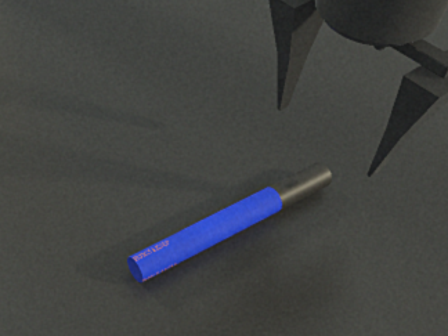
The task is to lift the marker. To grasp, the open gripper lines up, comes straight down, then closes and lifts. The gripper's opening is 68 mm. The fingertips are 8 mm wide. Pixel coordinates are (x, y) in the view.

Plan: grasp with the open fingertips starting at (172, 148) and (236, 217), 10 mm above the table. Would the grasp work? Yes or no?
No
